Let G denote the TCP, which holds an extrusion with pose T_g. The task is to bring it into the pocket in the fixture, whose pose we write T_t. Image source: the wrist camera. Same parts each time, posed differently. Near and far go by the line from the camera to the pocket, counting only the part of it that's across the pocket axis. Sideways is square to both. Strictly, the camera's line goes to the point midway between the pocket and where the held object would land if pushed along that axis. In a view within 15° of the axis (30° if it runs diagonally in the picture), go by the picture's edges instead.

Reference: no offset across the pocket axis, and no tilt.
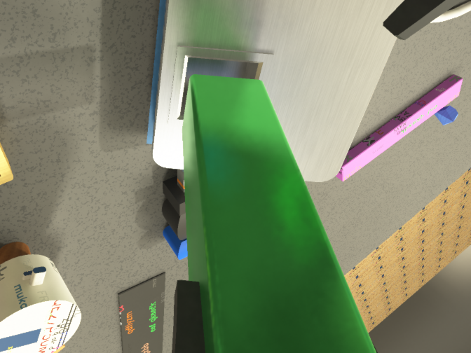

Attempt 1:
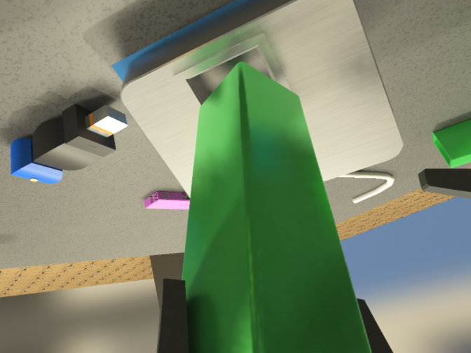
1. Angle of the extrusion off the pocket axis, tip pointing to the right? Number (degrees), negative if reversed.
6
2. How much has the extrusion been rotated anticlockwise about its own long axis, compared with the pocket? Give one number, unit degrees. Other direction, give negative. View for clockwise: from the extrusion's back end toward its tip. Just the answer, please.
29
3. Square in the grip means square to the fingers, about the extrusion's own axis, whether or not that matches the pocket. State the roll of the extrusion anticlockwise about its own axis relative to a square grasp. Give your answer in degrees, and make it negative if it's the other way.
-26
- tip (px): (247, 104)
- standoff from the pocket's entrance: 10.0 mm

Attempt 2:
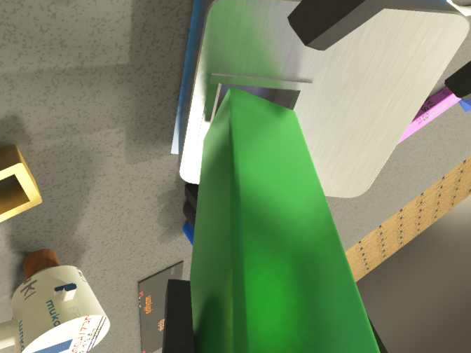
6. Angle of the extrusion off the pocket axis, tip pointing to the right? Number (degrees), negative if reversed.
3
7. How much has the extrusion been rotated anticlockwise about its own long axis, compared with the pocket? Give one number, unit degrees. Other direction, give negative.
-14
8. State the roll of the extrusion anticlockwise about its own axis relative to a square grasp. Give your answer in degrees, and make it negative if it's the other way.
-15
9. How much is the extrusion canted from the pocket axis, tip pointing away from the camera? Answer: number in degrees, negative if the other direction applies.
14
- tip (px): (248, 128)
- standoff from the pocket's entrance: 5.2 mm

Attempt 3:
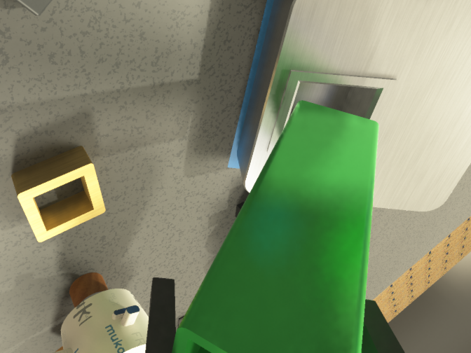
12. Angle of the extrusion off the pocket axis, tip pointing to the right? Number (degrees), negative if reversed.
18
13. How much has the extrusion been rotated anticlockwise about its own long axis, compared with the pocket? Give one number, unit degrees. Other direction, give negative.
0
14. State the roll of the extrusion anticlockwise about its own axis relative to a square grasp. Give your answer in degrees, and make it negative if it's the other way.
-1
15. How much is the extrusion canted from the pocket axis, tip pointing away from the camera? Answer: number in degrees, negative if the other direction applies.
21
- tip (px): (326, 142)
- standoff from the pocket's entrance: 9.2 mm

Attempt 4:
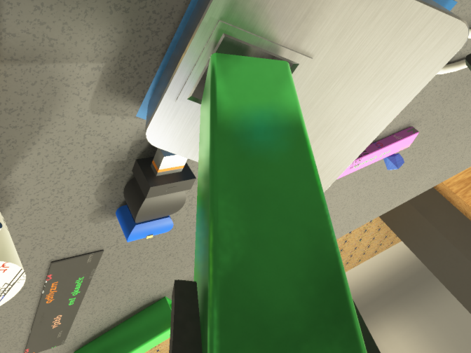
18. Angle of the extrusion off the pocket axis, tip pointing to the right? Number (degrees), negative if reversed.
5
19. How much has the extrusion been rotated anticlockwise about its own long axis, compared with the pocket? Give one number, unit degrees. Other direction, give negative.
18
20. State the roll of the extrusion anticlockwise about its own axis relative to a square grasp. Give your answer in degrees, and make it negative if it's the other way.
0
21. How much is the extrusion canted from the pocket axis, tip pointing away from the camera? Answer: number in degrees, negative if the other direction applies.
-4
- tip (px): (242, 88)
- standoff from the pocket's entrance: 4.7 mm

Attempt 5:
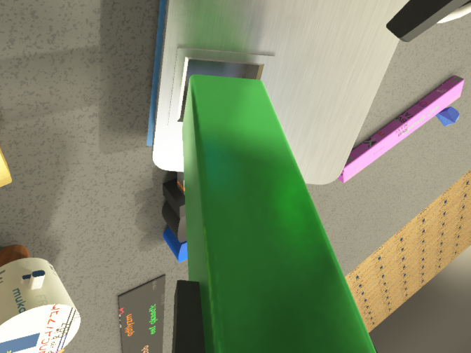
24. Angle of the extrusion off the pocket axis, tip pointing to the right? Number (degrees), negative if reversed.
0
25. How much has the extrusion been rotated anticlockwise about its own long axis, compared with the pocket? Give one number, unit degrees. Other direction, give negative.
0
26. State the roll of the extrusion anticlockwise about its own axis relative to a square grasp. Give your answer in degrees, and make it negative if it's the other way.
0
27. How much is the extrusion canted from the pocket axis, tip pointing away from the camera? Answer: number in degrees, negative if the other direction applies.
0
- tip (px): (220, 108)
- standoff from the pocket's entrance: 11.7 mm

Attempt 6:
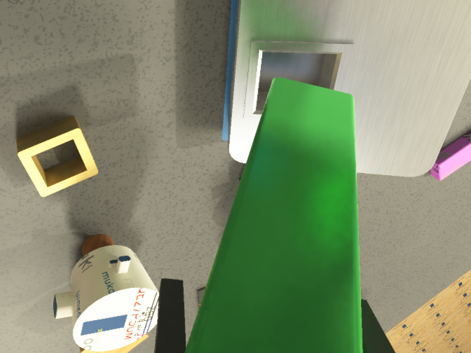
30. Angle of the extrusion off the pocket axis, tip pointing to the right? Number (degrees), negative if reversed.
12
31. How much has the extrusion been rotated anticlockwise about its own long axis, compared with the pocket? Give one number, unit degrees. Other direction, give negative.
-7
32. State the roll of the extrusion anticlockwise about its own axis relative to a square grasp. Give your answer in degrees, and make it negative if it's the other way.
0
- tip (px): (302, 116)
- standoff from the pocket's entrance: 22.8 mm

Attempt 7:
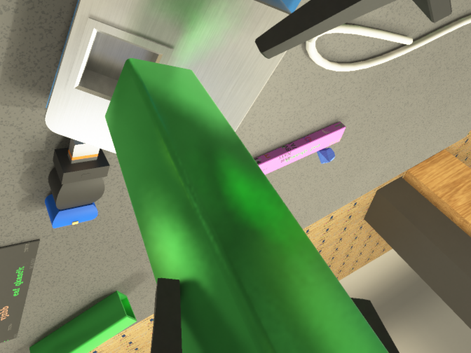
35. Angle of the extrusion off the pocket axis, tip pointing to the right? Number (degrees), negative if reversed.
-19
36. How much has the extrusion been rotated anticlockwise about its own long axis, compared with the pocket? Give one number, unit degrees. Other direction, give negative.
1
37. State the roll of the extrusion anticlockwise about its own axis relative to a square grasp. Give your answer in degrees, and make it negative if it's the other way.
-17
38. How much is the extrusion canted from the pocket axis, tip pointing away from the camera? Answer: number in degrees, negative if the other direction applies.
-2
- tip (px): (148, 95)
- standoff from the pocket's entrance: 28.5 mm
